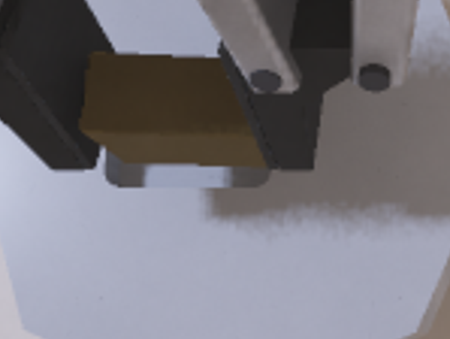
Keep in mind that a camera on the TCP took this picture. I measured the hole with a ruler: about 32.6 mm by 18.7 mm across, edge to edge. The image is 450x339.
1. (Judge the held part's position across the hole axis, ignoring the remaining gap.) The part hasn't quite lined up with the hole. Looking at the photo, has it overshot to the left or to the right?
It has overshot to the right.
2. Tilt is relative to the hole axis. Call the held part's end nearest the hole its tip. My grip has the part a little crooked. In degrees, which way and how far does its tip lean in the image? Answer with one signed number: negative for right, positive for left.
9°
